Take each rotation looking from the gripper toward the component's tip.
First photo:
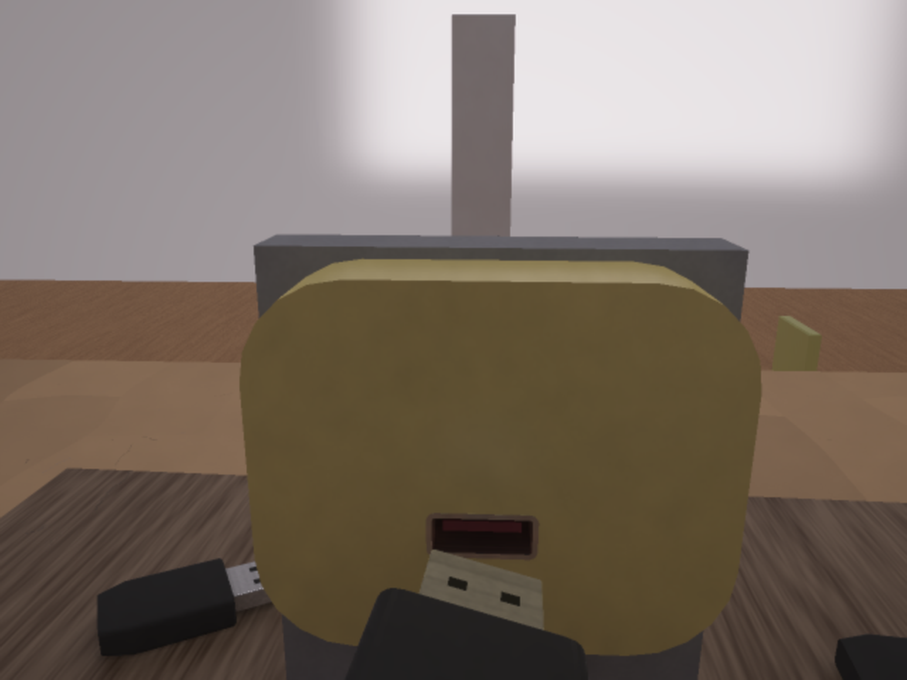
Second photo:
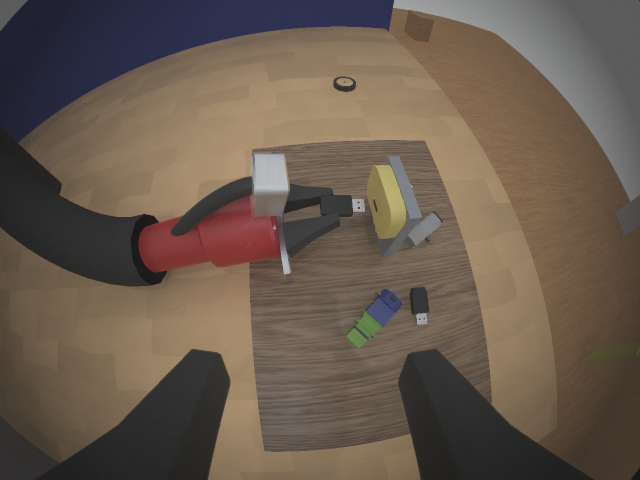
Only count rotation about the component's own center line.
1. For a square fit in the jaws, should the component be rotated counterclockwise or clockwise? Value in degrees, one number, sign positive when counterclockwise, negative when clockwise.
14
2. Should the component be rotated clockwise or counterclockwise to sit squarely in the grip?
counterclockwise
